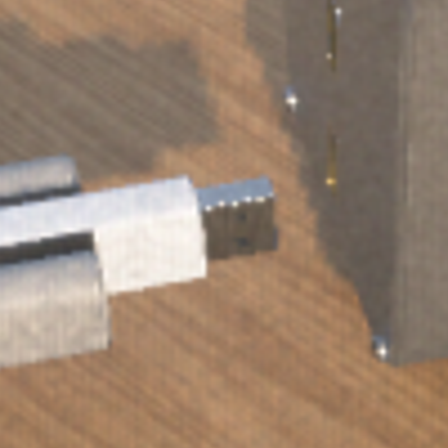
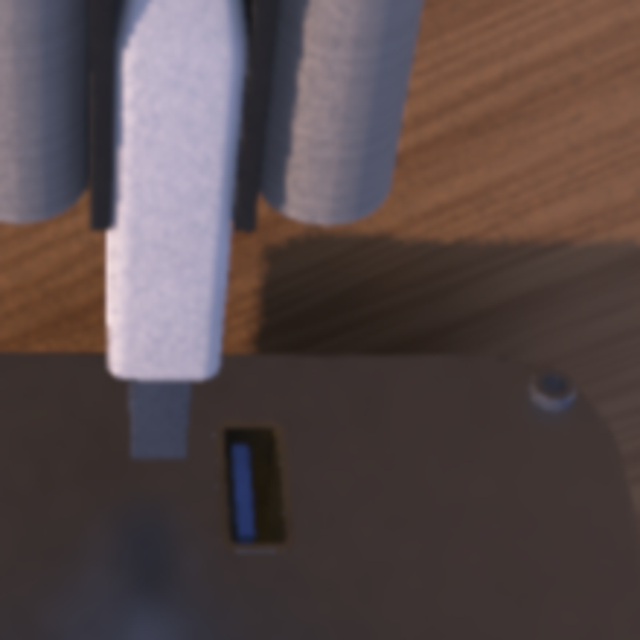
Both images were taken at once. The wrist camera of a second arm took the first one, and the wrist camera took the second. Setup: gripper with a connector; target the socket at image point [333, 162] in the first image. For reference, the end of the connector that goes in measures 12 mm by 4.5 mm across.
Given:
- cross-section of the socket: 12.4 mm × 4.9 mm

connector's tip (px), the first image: [273, 213]
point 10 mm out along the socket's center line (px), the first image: [272, 173]
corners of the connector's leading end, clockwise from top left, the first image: [268, 175], [275, 195], [278, 250], [271, 231]
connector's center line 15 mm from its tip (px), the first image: [179, 230]
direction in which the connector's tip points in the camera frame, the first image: [0.96, -0.21, 0.17]
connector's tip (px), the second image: [156, 401]
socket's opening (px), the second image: [254, 484]
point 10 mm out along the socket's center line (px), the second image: [262, 415]
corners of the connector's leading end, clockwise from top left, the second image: [128, 345], [181, 346], [186, 460], [130, 460]
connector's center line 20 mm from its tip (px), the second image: [165, 239]
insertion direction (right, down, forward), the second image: [0.00, 0.70, 0.71]
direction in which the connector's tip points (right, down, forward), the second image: [0.00, 0.70, 0.71]
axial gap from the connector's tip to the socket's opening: 11.9 mm
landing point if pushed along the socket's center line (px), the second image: [152, 484]
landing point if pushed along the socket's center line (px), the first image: [347, 200]
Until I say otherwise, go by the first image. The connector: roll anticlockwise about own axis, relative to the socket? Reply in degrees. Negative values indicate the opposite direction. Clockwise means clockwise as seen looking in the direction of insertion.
0
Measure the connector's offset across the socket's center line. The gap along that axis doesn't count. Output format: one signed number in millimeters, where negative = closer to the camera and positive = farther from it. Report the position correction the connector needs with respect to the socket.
6.5
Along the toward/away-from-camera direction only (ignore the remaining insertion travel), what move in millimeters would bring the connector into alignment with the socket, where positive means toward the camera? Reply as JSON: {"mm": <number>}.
{"mm": -6.5}
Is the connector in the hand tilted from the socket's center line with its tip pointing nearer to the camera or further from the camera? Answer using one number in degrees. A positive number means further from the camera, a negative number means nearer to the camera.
0
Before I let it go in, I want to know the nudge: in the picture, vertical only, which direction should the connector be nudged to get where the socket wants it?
Up
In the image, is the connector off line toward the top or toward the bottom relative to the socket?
Toward the bottom
